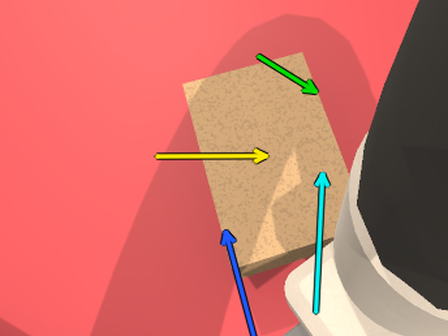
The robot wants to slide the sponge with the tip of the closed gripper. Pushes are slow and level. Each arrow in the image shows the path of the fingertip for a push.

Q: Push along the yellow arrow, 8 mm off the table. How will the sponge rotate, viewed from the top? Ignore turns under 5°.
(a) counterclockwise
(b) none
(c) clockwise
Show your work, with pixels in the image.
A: The push goes from [157, 156] to [266, 155].
In the image, it goes mostly right.
The center of mass is at [271, 161]. Projected to the push's height, it's at [272, 166].
The push's line passes above the center of mass.
Pushing right, above the center of mass, turns it clockwise.
Answer: c
